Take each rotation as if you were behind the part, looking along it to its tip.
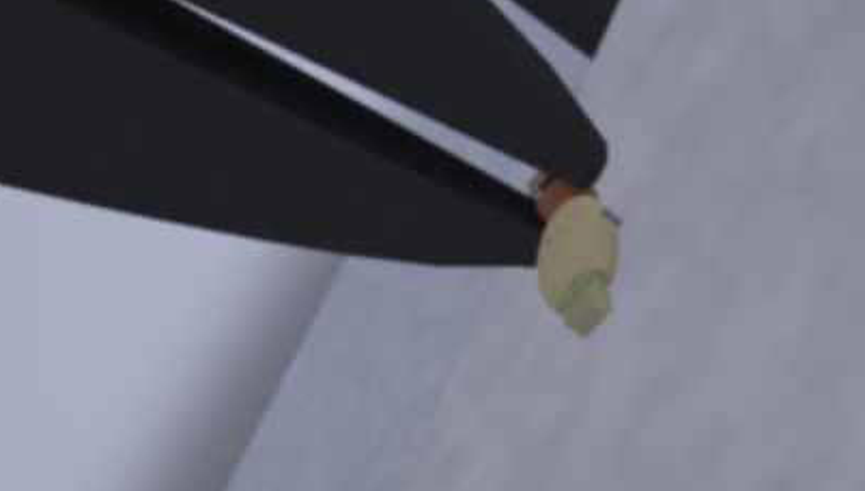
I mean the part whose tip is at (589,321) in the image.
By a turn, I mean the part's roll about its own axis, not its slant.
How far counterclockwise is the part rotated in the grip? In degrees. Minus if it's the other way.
+16
